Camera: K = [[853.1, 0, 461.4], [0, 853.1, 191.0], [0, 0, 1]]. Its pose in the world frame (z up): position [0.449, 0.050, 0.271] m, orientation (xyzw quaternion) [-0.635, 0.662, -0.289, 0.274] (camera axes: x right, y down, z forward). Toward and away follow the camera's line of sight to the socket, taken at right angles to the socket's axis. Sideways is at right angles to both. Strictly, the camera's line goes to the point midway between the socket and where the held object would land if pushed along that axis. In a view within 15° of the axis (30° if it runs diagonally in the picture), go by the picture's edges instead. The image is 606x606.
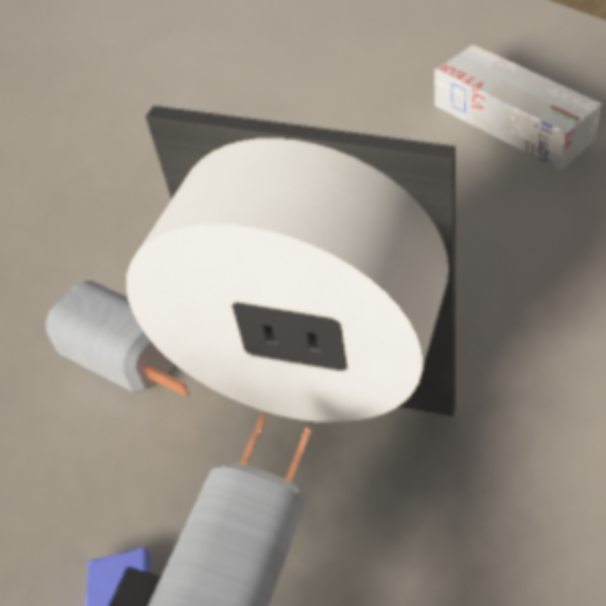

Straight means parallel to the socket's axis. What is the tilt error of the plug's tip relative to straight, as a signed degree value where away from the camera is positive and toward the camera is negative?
-3°
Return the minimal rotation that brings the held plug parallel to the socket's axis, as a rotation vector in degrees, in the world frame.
[1, 3, 1]
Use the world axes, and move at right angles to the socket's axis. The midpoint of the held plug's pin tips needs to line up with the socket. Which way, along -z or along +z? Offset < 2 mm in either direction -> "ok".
+z
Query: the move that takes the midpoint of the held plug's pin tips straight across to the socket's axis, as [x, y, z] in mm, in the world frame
[0.4, 1.6, 17.7]
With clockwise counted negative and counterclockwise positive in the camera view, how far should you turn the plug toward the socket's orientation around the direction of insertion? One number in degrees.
+19°
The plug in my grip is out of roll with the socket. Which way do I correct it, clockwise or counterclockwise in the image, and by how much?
Counterclockwise, by 19°.
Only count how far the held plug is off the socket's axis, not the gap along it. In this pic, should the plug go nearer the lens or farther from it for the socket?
Nearer
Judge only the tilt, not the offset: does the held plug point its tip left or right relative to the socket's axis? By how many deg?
0 deg
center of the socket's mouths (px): [290, 338]
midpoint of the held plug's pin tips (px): [285, 424]
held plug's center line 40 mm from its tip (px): [225, 569]
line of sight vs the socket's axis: 57 deg
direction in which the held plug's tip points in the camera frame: [0.22, -0.70, 0.68]
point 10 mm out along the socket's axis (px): [278, 367]
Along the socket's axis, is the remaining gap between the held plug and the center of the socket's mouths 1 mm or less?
no
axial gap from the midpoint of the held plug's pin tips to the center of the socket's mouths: 1.63 cm
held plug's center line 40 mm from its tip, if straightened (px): [227, 566]
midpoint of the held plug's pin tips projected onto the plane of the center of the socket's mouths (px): [304, 376]
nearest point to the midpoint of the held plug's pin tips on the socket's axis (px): [269, 387]
